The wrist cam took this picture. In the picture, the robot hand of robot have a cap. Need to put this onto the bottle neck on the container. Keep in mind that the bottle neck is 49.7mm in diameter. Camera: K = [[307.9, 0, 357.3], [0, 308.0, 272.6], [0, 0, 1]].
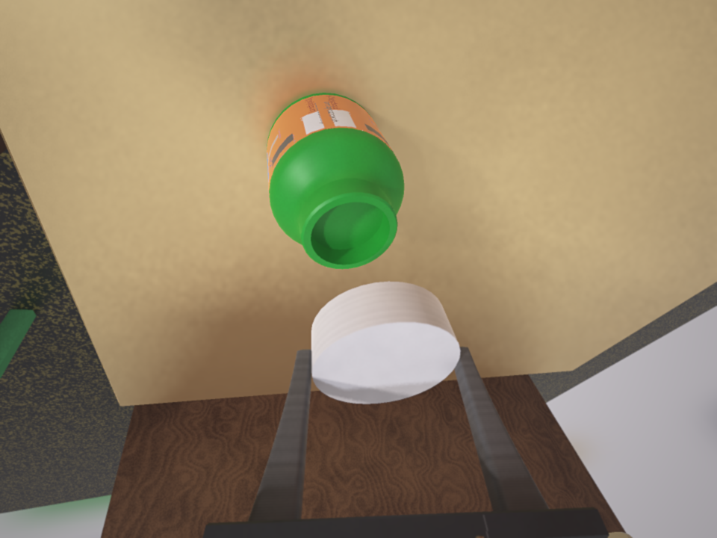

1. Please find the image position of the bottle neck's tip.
(351, 236)
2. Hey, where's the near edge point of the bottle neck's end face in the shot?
(339, 198)
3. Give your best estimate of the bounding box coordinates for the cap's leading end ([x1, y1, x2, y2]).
[311, 281, 443, 364]
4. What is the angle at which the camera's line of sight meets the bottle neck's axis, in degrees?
42°
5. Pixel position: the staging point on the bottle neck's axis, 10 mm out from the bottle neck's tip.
(355, 249)
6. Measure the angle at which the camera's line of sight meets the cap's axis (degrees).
54°
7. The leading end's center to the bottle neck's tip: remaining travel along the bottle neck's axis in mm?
51 mm
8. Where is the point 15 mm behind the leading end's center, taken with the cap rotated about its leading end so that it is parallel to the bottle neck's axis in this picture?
(388, 361)
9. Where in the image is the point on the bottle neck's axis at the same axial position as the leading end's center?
(377, 319)
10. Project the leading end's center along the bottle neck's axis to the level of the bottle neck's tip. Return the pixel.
(352, 246)
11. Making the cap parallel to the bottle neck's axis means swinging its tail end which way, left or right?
Right
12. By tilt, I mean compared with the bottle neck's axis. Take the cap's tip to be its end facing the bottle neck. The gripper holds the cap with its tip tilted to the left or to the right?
The tip is tilted to the right.
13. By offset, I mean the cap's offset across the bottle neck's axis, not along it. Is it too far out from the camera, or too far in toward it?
Too far out from the camera, 7 mm.
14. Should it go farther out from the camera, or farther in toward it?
Farther in toward the camera, 7 mm.
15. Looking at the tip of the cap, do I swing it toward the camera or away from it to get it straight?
Toward
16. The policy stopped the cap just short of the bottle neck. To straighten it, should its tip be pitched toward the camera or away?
Its tip should be pitched toward the camera.
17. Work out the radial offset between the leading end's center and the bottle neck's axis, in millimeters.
7 mm
